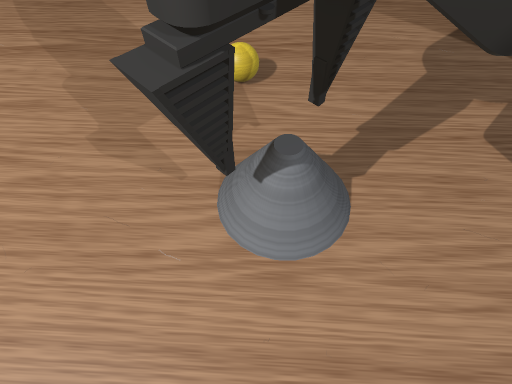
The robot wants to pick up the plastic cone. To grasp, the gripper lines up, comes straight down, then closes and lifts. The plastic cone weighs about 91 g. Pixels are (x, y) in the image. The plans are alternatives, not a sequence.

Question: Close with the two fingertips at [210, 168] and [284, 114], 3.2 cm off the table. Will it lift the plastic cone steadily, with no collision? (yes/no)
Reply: no

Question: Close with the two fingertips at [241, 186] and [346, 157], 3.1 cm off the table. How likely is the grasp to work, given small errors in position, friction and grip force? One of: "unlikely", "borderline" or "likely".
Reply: borderline

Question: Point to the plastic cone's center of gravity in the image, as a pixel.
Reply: [284, 184]
